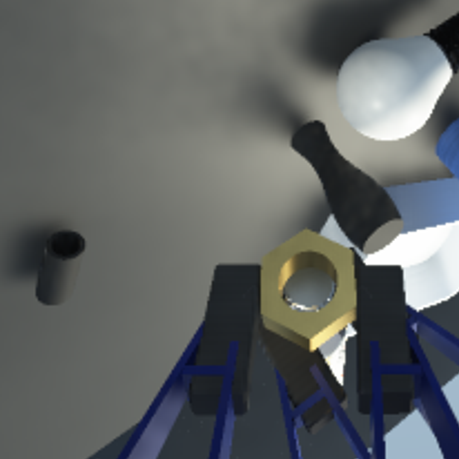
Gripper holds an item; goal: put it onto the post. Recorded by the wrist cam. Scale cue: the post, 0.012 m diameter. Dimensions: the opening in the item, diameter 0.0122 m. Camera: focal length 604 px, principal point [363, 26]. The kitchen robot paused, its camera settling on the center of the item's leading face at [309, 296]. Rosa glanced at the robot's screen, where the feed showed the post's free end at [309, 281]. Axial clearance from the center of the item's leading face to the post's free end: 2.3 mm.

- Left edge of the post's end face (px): [283, 284]
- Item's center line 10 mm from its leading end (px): [308, 281]
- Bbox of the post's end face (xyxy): [284, 256, 334, 308]
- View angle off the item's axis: 16°
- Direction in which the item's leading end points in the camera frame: [-0.05, 0.65, 0.76]
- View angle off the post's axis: 18°
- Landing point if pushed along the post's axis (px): [309, 299]
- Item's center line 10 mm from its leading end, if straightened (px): [308, 281]
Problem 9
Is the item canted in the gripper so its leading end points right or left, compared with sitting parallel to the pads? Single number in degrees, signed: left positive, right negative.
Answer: 0
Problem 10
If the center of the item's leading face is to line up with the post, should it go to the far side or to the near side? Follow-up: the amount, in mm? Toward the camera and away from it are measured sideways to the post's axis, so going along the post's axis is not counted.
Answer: 4 mm to the far side
